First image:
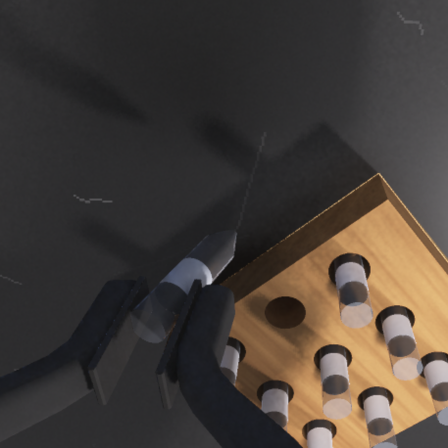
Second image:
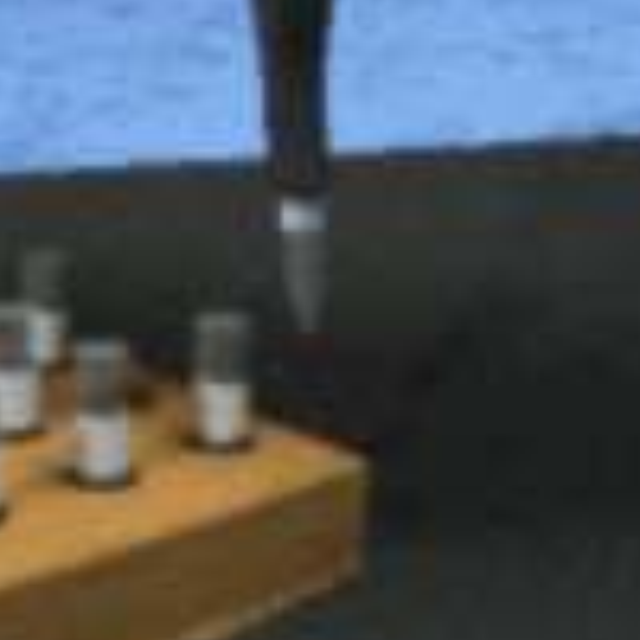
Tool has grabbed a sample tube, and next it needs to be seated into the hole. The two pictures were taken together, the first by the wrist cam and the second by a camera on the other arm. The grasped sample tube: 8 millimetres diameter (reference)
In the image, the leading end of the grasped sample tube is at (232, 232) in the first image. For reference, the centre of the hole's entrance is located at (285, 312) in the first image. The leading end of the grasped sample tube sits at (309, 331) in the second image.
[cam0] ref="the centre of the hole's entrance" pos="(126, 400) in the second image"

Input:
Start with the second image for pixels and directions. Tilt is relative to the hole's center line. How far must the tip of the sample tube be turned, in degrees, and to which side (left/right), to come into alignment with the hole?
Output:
4 degrees, left

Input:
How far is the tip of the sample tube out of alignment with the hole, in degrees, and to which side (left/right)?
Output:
4 degrees, right

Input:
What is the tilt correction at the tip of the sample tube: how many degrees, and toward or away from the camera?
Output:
21° away from the camera

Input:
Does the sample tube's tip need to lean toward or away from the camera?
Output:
It needs to lean away from the camera.

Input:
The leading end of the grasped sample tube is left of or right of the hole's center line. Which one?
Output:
Right

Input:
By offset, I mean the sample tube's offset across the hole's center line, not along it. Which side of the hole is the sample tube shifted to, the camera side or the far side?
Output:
The far side, 14.2 mm.

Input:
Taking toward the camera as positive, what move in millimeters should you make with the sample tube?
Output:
14.2 mm
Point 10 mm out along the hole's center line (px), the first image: (284, 335)
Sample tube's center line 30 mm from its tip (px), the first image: (162, 308)
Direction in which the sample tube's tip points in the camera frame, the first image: [0.32, -0.49, 0.81]
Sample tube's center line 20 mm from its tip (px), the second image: (304, 216)
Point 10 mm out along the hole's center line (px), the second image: (127, 343)
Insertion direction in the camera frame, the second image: [-0.01, 0.98, 0.18]
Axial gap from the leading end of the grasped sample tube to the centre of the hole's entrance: 8.3 mm
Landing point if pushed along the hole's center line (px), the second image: (307, 376)
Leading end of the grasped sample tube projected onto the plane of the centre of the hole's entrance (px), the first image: (236, 217)
